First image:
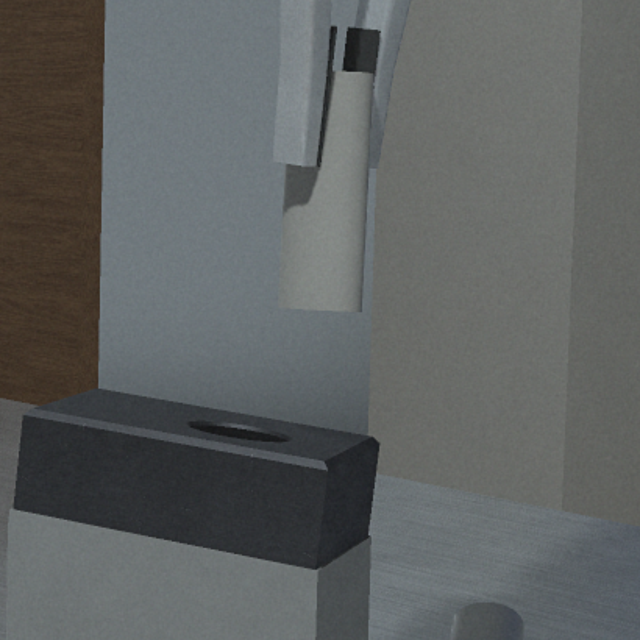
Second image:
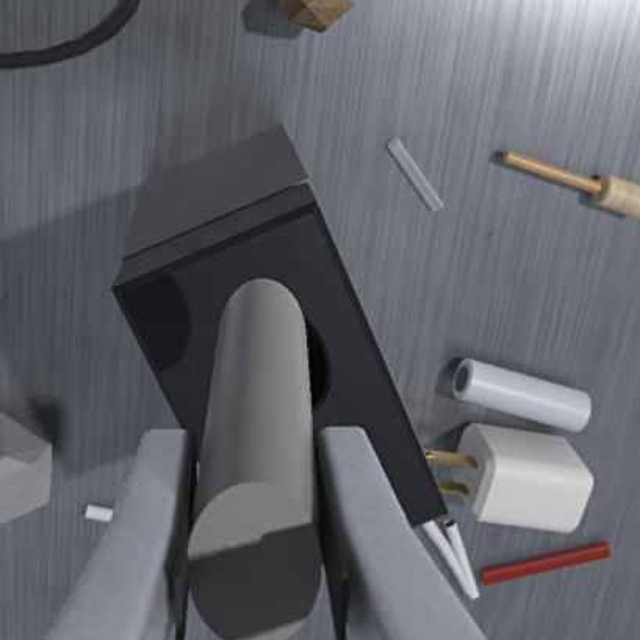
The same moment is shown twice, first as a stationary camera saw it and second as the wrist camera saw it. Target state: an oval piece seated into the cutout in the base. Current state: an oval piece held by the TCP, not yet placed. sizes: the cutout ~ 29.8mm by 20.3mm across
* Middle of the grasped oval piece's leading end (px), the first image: (319, 309)
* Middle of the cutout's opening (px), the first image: (239, 431)
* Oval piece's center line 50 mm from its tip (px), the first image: (328, 133)
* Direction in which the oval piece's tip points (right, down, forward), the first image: [-0.05, 1.00, 0.03]
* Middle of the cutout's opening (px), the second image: (283, 361)
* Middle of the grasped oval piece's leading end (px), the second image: (262, 340)
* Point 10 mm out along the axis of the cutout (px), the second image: (285, 376)
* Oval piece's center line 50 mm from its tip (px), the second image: (257, 491)
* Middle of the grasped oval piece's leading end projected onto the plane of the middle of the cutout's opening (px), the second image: (258, 288)
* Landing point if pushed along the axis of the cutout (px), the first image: (303, 444)

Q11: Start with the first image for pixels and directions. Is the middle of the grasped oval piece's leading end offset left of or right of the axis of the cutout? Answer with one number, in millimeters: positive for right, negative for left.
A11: 19

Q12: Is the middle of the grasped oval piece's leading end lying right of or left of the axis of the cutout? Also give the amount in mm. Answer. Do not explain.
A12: Right, 19 mm

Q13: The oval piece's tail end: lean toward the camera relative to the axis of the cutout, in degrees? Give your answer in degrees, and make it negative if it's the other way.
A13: -7

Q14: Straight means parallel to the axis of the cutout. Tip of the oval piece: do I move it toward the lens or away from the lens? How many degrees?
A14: Away from the lens, 7°

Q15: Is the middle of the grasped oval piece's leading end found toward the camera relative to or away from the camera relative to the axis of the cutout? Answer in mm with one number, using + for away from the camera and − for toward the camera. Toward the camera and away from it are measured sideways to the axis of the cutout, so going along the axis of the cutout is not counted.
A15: -7

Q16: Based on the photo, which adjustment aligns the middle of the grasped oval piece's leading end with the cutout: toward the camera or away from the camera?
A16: Away

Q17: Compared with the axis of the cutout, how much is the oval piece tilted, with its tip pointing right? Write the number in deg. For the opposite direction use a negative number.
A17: 4

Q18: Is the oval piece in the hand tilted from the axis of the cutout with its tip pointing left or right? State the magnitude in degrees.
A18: Right, 4°

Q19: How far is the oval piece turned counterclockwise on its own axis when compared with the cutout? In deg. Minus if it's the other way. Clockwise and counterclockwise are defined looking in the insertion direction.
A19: -24
